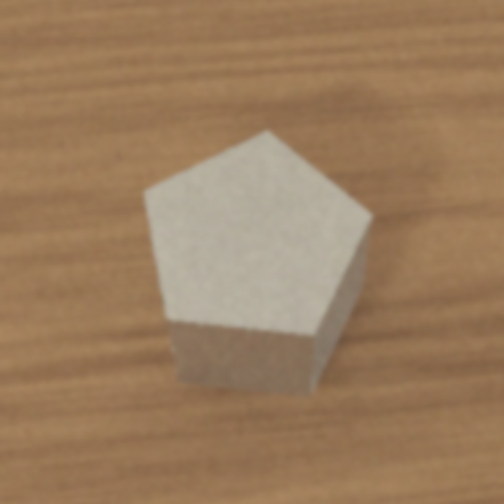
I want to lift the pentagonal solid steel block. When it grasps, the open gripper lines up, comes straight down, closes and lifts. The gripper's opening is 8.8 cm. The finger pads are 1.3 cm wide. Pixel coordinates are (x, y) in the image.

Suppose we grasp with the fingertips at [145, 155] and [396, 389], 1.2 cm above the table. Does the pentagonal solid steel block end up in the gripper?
Yes
